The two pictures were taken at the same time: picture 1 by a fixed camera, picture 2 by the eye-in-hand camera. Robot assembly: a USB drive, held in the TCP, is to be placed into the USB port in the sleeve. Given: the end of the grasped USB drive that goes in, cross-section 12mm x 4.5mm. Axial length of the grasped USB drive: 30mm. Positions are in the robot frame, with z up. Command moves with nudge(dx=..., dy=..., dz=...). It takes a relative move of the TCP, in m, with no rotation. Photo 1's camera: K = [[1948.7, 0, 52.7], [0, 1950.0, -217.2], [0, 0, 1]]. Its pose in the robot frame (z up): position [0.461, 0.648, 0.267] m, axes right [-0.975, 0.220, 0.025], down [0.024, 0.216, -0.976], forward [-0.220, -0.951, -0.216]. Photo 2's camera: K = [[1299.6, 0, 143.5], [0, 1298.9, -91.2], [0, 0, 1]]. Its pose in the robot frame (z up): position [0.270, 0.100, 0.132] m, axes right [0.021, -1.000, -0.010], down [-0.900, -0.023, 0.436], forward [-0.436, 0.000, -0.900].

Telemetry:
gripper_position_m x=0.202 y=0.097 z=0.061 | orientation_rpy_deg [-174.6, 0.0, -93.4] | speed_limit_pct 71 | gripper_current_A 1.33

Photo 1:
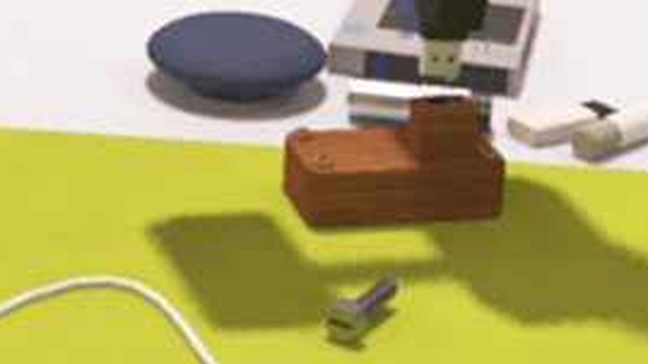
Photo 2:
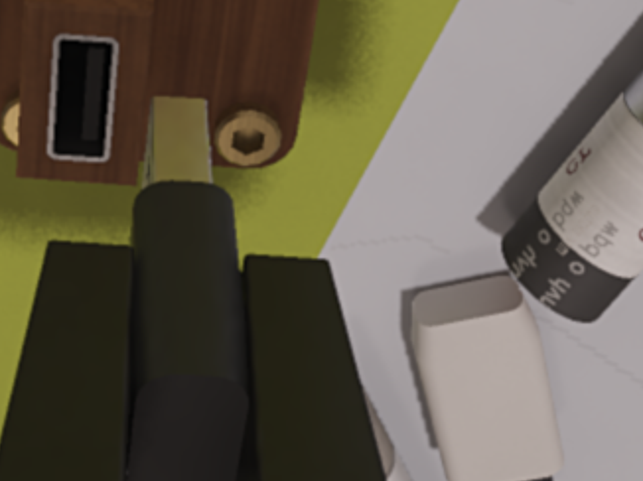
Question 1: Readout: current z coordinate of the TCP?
0.061 m
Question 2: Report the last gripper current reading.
1.33 A
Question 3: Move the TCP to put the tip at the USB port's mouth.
nudge(dx=0.001, dy=0.008, dz=-0.006)
